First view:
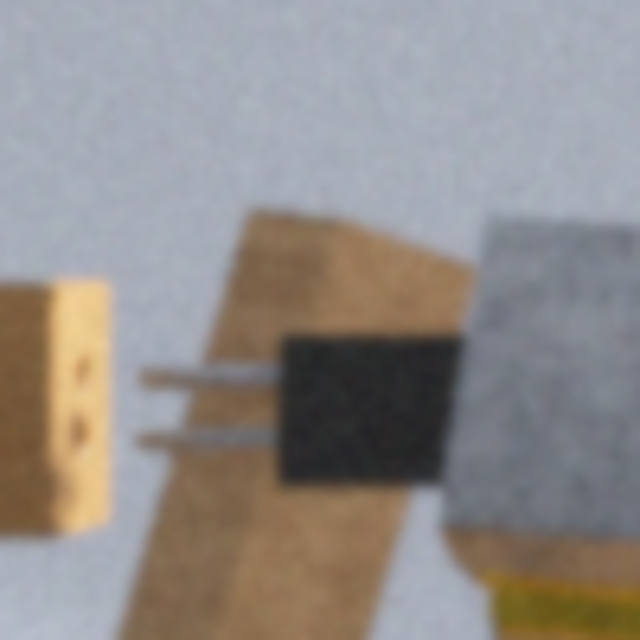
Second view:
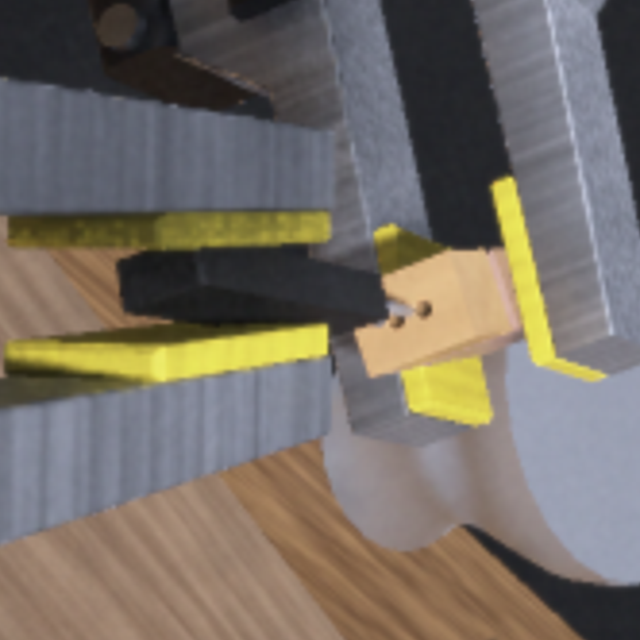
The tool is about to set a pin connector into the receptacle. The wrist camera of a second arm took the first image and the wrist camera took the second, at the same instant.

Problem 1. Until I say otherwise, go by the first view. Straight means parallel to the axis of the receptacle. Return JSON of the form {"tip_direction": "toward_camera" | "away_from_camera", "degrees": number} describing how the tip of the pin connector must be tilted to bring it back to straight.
{"tip_direction": "toward_camera", "degrees": 9}
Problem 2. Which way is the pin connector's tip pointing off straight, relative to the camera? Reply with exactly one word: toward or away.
away
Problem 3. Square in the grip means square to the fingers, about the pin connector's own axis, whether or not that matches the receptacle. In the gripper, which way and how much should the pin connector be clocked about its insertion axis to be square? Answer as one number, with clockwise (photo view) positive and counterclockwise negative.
18°
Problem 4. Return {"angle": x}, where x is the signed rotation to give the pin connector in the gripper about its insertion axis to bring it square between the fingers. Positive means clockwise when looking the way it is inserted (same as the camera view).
{"angle": 18}
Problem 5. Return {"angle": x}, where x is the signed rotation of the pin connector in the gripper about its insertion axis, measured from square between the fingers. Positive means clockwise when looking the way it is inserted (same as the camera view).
{"angle": -18}
